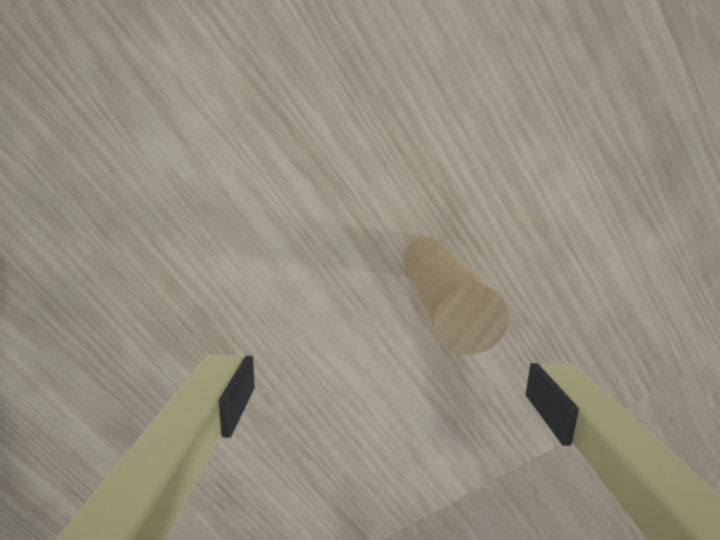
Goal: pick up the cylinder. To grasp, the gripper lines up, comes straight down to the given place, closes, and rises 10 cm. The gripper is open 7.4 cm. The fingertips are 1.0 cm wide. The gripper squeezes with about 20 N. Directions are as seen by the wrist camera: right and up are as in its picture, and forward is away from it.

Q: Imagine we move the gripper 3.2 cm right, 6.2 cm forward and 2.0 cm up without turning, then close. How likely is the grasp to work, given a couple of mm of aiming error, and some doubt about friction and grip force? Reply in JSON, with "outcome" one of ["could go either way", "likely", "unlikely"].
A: {"outcome": "likely"}

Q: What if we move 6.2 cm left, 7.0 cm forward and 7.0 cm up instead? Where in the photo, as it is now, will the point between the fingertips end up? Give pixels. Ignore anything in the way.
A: [244, 180]

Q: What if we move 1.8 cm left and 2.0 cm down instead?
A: [325, 450]

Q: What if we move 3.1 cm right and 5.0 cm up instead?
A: [506, 191]

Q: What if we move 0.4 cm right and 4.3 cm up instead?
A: [406, 218]
